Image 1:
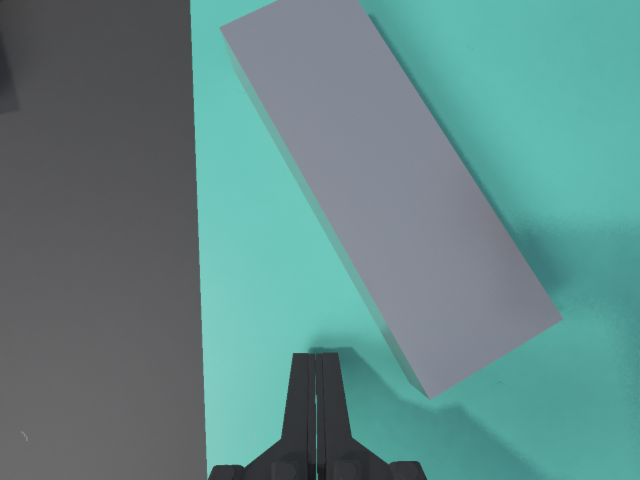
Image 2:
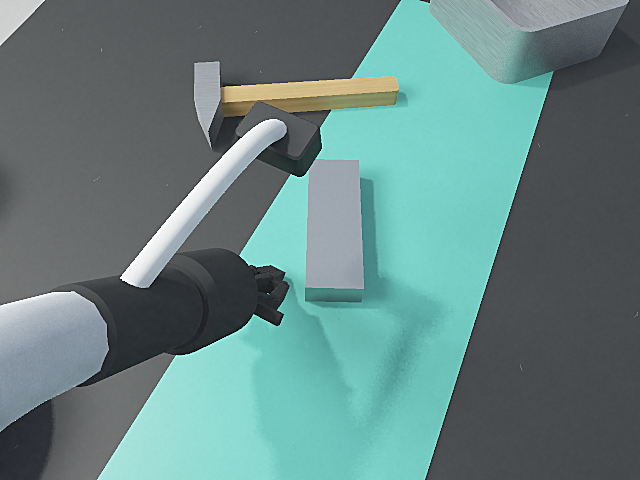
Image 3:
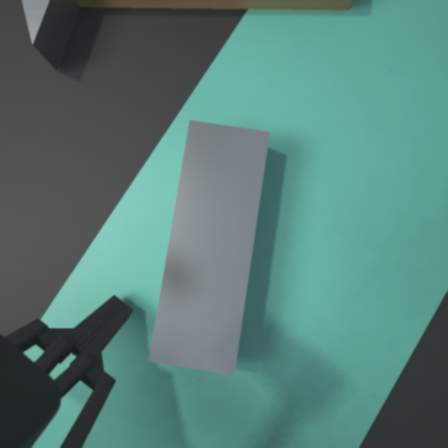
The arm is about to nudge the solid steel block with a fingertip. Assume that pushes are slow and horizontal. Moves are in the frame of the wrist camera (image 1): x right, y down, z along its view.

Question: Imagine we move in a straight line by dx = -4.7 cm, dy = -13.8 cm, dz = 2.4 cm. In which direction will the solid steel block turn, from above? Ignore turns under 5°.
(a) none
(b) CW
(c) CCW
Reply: a
